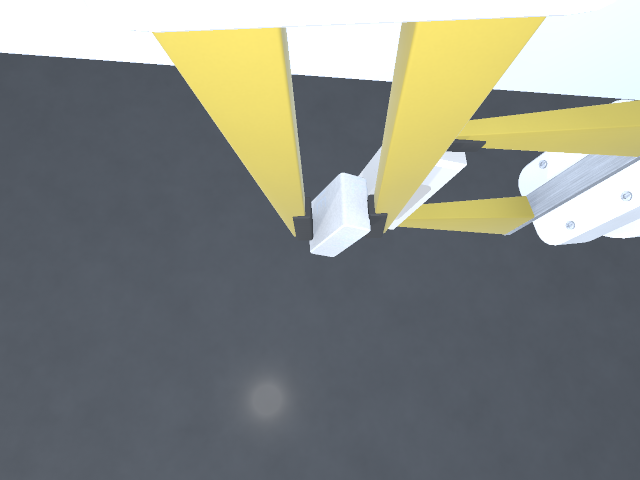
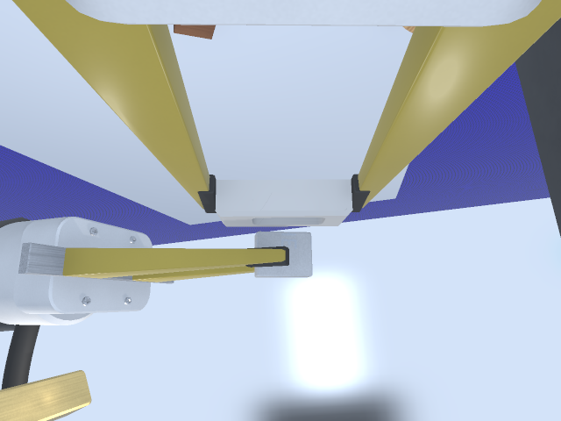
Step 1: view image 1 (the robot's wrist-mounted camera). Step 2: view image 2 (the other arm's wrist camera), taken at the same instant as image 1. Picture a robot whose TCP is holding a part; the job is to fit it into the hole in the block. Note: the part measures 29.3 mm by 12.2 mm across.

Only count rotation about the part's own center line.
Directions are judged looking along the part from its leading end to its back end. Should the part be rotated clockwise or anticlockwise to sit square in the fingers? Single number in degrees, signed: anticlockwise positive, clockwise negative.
-29
